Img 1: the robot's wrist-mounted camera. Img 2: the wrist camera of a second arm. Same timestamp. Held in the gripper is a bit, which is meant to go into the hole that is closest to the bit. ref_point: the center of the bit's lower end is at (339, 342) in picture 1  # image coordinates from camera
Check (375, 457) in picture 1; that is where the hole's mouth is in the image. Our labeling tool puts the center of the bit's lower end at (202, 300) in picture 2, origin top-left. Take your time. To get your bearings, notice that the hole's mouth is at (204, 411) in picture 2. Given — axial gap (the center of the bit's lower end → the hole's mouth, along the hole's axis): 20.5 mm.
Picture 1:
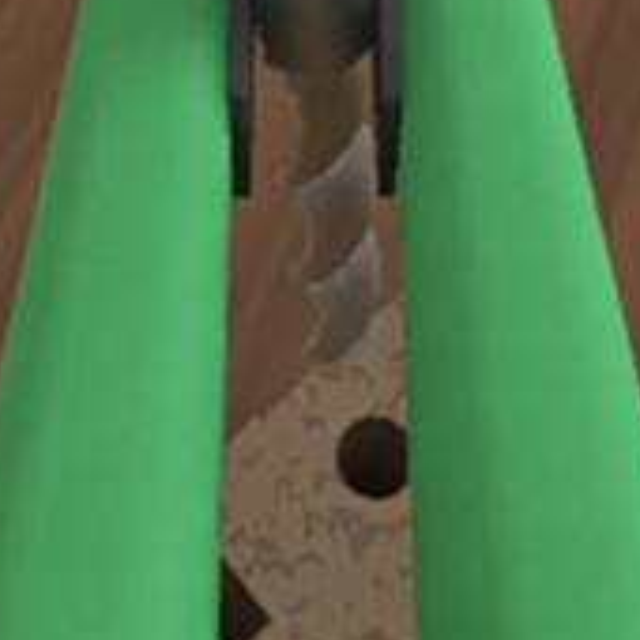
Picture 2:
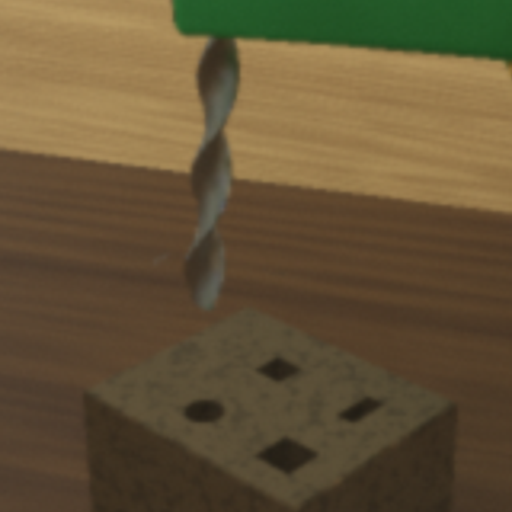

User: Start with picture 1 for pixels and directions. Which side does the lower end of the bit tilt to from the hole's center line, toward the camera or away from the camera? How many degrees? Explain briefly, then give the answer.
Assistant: If it were straight, the bit would be seen about 23° from end-on
It's seen about 19° from end-on
Its tail end leans 23 - 19 = 4° toward the camera, so its lower end points away from the camera
So: Away, 4°
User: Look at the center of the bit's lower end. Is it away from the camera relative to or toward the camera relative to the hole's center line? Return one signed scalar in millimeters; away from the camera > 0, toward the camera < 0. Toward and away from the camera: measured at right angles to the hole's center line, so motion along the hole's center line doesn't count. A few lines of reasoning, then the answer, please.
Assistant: Picture 1: lower end at (339, 342), hole at (375, 457)
Picture 2: lower end at (202, 300), hole at (204, 411)
Let g be the gap along the axis, d the offset away from picture 1's camera, and s the offset to the right in picture 1
s ≈ -3.1 mm
In picture 1 it looks 6.8 mm out along the axis: 0.35 g + 0.94 d + 0.03 s = 6.8
In picture 2 it looks 15.5 mm out along the axis: 0.84 g + 0.02 d + 0.55 s = 15.5
Solving: g = 20.5 mm, d = -0.3 mm
So: -0.3
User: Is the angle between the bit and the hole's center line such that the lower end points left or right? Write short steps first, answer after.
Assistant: Lower end at (339, 342)
30 mm back along its center line: (326, 155)
If it were straight, that would be at (348, 112)
The difference has a component of 18.9 px left
At about 17.92 px/mm, that's 18.9 / 17.92 = 1.1 mm
Its tail end leans asin(1.1 / 30) = 2° that way, so its lower end points right
So: Right
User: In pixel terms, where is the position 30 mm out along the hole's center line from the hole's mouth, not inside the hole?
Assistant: (389, 278)
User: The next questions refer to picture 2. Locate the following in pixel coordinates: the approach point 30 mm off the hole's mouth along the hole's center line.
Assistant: (198, 229)
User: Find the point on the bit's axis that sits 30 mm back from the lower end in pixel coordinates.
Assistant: (216, 103)
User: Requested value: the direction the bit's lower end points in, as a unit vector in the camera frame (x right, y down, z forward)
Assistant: [-0.09, 0.87, 0.49]
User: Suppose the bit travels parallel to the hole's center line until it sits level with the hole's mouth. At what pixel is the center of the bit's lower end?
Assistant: (205, 422)
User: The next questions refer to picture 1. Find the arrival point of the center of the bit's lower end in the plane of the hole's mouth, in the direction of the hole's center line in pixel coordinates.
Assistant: (335, 457)
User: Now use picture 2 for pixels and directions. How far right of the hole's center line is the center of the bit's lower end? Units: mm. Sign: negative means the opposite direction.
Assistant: 0.1
